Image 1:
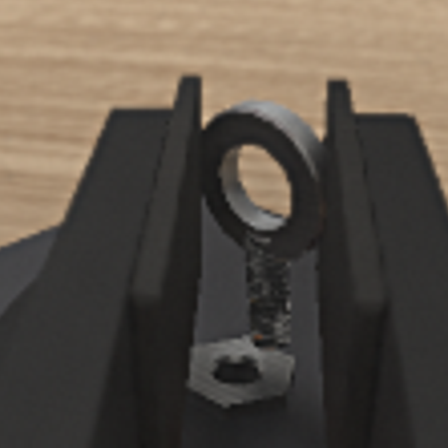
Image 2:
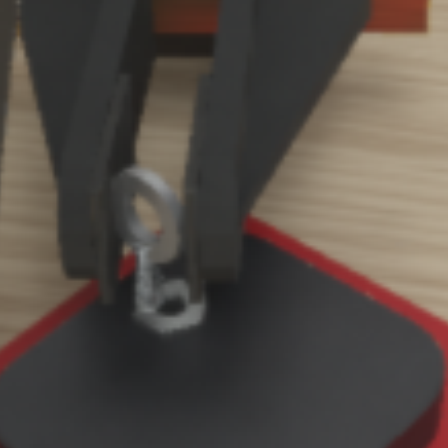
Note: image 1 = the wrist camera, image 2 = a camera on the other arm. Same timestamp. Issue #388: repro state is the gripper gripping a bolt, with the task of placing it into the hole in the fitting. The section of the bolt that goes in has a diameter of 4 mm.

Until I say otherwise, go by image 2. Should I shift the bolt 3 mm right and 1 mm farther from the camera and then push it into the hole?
No. Tilt the bolt's upper end 4 degrees left and 3 degrees closer to the camera, pivoting on its tip. Then make that move, and slide it straight in.
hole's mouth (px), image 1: (236,369)
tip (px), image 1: (270,339)
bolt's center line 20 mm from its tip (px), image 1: (262,145)
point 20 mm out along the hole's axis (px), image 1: (240,172)
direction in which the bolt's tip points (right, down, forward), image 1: [0.05, 0.91, 0.42]
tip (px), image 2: (148,302)
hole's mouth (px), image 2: (171,305)
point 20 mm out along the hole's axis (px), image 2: (161,204)
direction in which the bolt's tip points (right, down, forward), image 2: [0.01, 0.72, 0.69]
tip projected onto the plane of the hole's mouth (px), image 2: (149,313)
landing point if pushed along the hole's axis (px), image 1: (269,359)

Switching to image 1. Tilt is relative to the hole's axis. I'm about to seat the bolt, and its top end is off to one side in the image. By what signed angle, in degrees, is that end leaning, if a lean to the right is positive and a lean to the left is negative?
-4°

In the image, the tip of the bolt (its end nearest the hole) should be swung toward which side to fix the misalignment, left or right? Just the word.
left

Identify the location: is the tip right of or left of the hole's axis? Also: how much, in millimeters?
right, 3 mm

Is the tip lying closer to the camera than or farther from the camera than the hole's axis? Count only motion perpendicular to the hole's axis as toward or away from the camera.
farther

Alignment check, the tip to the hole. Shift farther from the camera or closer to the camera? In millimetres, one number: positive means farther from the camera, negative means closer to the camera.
-2
